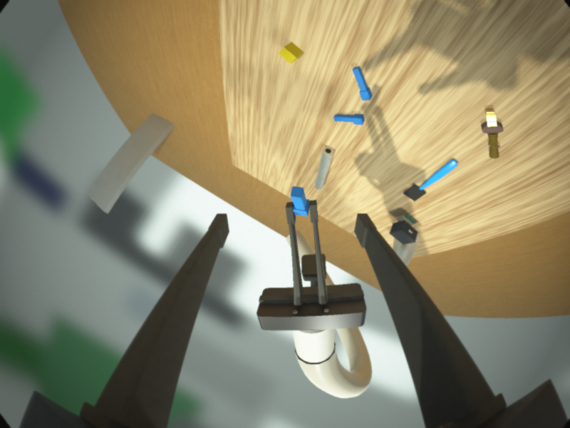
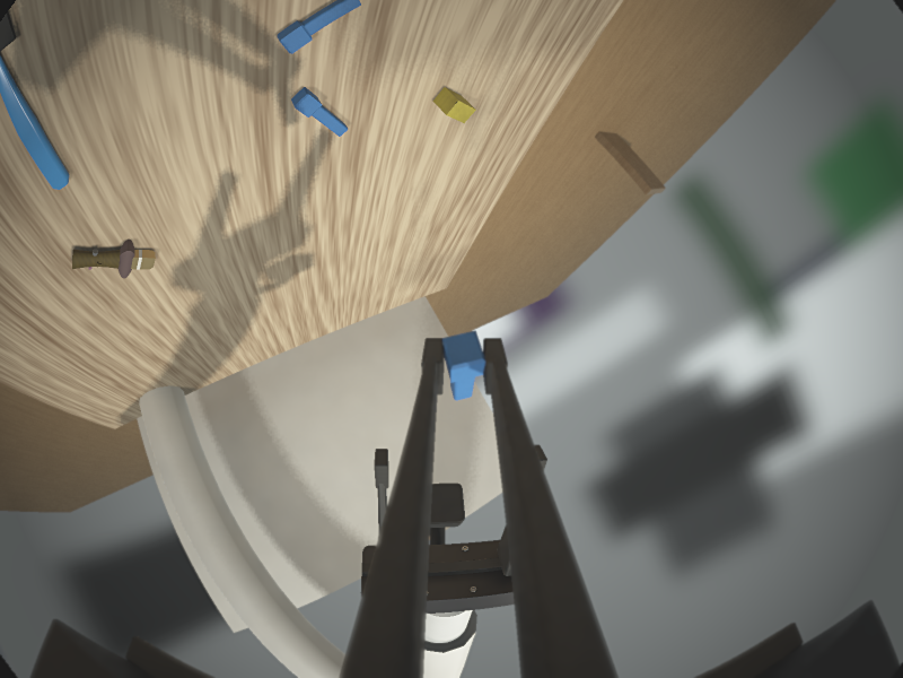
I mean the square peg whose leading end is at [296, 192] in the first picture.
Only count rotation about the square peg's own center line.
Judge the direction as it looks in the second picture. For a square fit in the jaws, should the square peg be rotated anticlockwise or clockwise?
clockwise

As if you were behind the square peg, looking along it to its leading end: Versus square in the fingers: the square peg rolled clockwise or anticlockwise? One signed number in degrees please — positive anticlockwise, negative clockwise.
14.4

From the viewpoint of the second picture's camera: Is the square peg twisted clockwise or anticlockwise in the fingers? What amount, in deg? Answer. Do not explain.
14.4° anticlockwise
